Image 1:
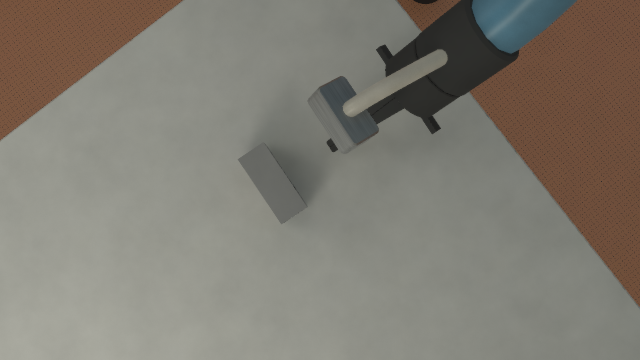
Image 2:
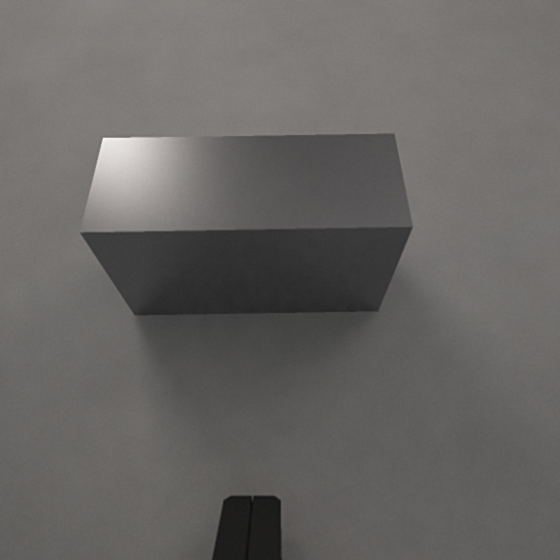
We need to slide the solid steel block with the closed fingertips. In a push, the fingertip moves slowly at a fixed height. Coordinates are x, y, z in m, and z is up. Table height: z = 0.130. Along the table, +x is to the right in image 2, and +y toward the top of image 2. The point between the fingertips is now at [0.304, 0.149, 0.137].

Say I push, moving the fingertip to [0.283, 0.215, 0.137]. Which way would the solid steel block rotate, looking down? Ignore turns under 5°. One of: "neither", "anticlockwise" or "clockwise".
clockwise
